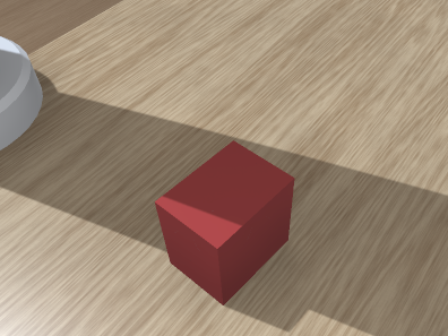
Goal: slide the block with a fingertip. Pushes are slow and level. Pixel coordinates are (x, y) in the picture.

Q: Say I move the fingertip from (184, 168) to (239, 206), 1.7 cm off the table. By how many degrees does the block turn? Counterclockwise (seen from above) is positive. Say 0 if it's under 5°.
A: -39
